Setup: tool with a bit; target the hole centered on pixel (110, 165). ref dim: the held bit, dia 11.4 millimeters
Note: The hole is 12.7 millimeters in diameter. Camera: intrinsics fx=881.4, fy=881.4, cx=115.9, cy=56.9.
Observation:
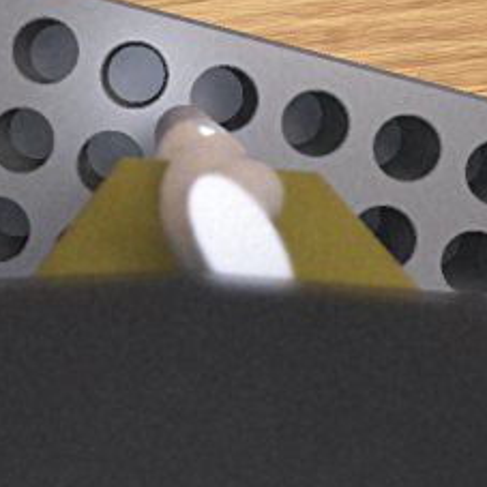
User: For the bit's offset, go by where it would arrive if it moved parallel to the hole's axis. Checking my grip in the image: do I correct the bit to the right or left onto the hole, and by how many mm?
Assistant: Left, 14.3 mm
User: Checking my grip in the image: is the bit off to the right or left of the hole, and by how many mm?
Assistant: Right, 14.3 mm
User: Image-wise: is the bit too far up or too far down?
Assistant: Too far up
